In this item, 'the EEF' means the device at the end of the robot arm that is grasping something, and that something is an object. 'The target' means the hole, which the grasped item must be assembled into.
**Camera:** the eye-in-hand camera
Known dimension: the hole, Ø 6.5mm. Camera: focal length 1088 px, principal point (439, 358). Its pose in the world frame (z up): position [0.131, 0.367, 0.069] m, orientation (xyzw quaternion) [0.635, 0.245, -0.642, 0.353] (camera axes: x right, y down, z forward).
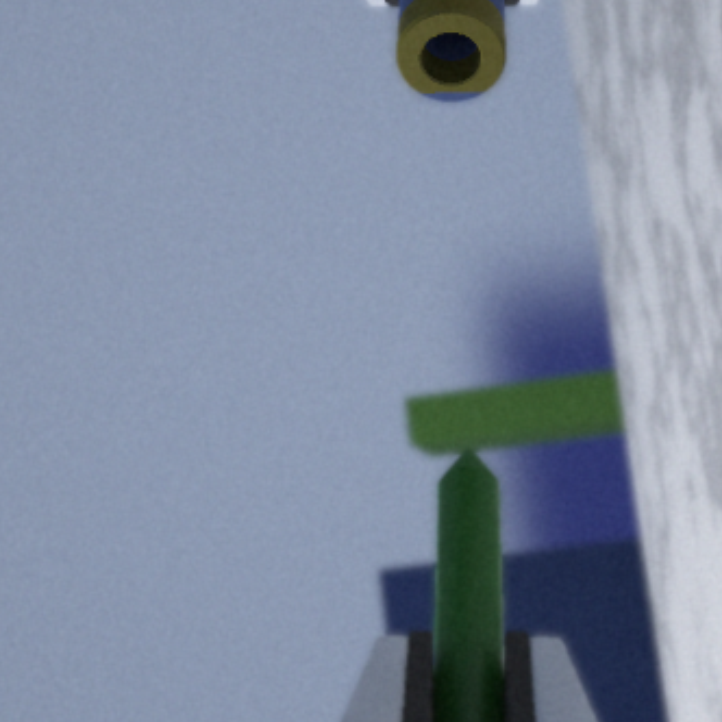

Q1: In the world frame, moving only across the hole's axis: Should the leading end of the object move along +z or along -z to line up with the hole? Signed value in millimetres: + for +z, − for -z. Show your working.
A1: Move right ≈ -2.2 mm, along [0.07, -0.14, -0.99]
Move farther from the camera ≈ -19.6 mm, along [-0.01, -0.99, 0.14]
z: -2.2 × -0.99 + -19.6 × 0.14 = -0.6 mm
Answer: -0.6
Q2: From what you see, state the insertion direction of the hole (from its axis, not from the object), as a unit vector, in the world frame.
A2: [-1.00, 0.00, -0.07]
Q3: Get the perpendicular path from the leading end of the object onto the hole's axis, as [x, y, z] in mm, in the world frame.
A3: [0.0, 19.7, -0.4]
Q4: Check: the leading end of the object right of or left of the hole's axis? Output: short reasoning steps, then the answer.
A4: Tip at (469, 454), hole at (451, 59)
Gap along the axis ≈ 38.3 mm
Pushed straight in, it lands at (469, 194)
Its miss has a component of 19.3 px right
Scale that way ≈ 8.66 px/mm
Offset = 19.3 / 8.66 = 2.2 mm
Answer: Right
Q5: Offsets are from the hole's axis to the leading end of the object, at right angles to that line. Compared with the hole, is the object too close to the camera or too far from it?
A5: Too far
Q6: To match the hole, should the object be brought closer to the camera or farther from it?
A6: Closer
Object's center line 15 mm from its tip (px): (468, 590)
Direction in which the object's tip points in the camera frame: [0.02, -0.77, 0.63]
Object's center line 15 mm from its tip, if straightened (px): (468, 590)
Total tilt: 0°
